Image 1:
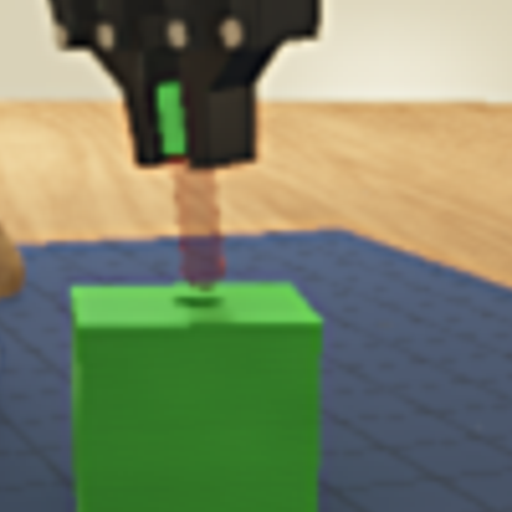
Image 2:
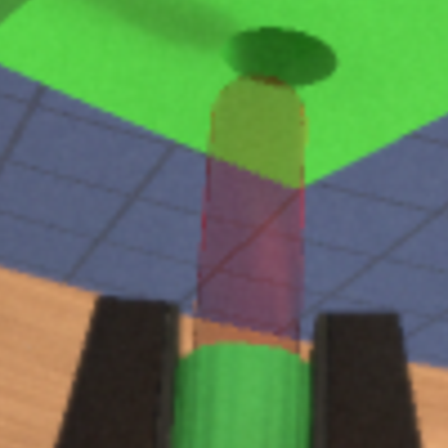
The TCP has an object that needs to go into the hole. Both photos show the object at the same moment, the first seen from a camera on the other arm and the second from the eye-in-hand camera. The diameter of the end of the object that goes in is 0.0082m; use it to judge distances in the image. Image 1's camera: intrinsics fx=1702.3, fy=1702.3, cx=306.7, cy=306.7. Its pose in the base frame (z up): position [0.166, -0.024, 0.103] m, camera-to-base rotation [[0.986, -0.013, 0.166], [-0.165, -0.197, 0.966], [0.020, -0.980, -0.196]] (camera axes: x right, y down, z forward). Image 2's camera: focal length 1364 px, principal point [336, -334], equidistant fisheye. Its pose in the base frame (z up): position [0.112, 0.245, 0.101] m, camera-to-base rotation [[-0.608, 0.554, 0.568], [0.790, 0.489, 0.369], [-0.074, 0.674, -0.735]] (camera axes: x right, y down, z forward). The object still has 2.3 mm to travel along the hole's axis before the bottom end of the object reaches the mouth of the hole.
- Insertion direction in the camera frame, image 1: [-0.02, 0.98, 0.20]
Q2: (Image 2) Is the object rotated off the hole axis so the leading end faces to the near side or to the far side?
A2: Far side
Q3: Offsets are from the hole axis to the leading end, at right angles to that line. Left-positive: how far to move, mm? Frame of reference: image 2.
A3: -1 mm
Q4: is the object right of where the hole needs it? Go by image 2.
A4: no
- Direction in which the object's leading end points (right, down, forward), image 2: [0.01, -0.61, 0.80]
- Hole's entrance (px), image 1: [198, 301]
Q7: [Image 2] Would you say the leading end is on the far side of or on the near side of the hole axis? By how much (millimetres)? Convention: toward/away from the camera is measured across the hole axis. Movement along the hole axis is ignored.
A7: Far side, 1 mm
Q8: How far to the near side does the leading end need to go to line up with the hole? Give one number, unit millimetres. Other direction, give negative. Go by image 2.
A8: 1
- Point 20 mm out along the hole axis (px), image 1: [199, 199]
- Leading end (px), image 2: [260, 83]
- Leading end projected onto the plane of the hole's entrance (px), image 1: [205, 302]
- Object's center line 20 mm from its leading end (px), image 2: [249, 284]
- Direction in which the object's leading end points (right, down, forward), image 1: [0.09, 0.97, 0.22]
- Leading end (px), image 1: [206, 290]
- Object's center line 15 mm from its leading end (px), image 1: [198, 214]
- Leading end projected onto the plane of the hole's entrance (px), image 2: [263, 60]
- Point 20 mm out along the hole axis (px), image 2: [255, 265]
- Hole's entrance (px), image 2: [279, 58]
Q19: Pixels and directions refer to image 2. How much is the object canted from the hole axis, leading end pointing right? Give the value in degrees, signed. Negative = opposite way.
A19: -3
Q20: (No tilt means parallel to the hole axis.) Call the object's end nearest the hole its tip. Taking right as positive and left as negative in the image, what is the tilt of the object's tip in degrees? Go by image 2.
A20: -3°
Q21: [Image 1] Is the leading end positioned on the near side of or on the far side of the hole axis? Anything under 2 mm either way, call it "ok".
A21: ok
